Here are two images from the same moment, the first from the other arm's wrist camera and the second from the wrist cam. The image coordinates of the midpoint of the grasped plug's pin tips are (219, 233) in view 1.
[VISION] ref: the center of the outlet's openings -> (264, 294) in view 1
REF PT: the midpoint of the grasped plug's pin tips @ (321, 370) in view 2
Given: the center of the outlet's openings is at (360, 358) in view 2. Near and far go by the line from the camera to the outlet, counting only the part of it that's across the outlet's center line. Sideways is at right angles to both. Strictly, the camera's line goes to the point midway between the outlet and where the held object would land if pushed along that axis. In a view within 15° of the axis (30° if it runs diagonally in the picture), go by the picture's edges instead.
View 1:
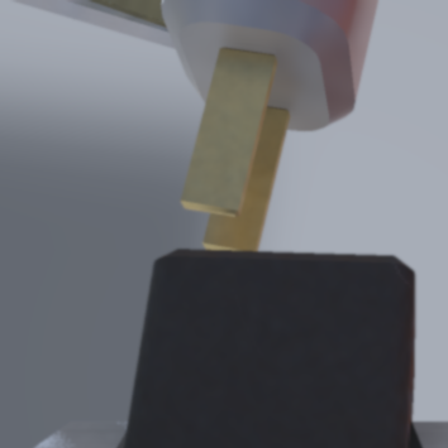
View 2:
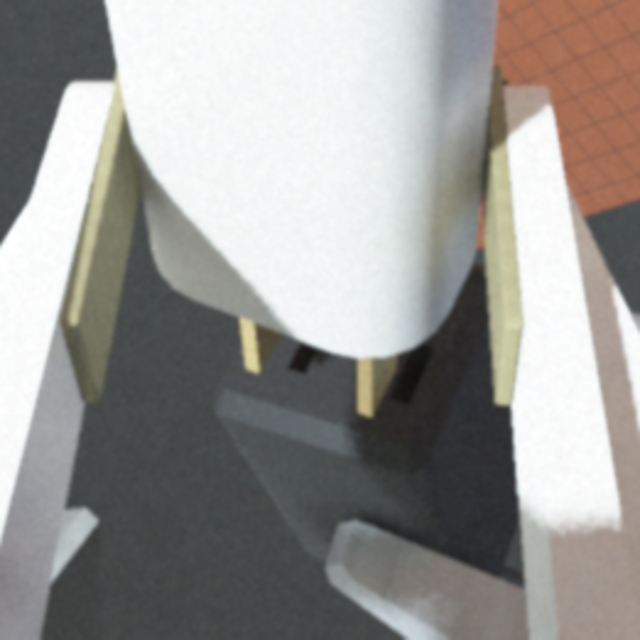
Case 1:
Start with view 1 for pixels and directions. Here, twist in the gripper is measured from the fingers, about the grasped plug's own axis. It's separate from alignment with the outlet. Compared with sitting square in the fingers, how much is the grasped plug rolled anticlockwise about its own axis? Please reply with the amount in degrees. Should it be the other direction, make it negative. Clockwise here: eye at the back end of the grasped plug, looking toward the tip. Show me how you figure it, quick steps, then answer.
Across its tip, its midline runs from (192, 228) to (247, 237)
Square in the fingers, that would run from (192, 224) to (246, 241)
So it's rolled about 23° clockwise
Answer: -23
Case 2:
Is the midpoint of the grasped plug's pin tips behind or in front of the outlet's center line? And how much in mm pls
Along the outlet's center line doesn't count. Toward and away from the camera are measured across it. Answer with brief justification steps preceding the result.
View 1: tip at (219, 233), outlet at (264, 294)
View 2: tip at (321, 370), outlet at (360, 358)
Let g be the gap along the axis, d the offset away from view 1's camera, and s the offset to the right in view 1
s ≈ -5.7 mm
In view 1 it looks 6.2 mm out along the axis: 0.88 g - 0.47 d - 0.01 s = 6.2
In view 2 it looks -4.1 mm across the axis (right is positive): -0.82 d + 0.57 s = -4.1
Solving: g = 7.5 mm, d = 1.0 mm
Answer: 1.0 mm behind
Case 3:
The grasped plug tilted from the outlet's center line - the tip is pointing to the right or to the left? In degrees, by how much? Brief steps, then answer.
Tip at (219, 233)
20 mm back along its center line: (259, 71)
If it were straight, that would be at (239, 88)
The difference has a component of 18.6 px to the right
At about 8.62 px/mm, that's 18.6 / 8.62 = 2.2 mm
Its back end leans asin(2.2 / 20) = 6° that way, so its tip points to the left
Answer: 6° left
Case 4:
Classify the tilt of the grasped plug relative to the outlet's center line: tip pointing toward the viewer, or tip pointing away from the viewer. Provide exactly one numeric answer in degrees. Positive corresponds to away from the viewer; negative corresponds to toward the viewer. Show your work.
Tip at (219, 233)
20 mm back along its center line: (259, 71)
If it were straight, that would be at (239, 88)
The difference has a component of 22.8 px toward the viewer
At about 5.49 px/mm, that's 22.8 / 5.49 = 4.2 mm
Its back end leans asin(4.2 / 20) = 12° that way, so its tip points away from the viewer
Answer: 12
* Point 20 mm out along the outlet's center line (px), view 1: (282, 141)
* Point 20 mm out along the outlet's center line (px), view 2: (313, 256)
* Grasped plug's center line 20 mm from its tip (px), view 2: (315, 248)
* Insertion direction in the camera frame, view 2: [0.21, 0.68, 0.70]
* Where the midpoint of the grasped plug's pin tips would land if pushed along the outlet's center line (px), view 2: (339, 404)
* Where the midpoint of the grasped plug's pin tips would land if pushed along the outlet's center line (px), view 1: (211, 291)
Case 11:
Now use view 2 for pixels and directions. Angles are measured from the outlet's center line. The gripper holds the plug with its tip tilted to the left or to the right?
The tip is tilted to the left.
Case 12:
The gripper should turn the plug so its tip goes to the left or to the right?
So the tip goes to the right.
